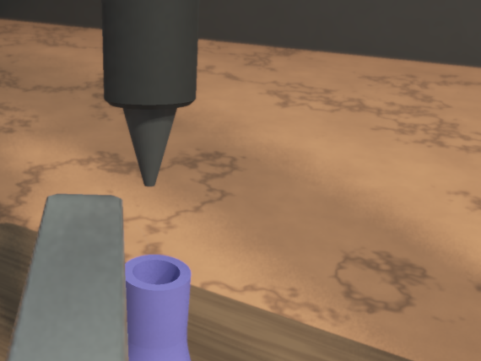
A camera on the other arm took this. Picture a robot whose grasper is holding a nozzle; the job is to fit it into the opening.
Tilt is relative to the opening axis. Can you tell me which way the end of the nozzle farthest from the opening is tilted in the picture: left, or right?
Left

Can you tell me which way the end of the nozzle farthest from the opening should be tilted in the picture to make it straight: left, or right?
Right

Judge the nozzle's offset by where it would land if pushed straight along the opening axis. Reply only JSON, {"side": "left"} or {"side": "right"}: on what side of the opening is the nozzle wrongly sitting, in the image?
{"side": "left"}

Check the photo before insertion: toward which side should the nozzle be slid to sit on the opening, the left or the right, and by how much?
The right, 2 mm

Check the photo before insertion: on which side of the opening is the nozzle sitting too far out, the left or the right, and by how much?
The left, 2 mm

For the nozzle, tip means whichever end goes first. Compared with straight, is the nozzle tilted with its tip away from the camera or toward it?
It's tilted with its tip toward the camera.

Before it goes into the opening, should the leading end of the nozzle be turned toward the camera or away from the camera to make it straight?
away

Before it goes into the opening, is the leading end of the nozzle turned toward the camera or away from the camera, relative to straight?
toward

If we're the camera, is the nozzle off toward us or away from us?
toward us
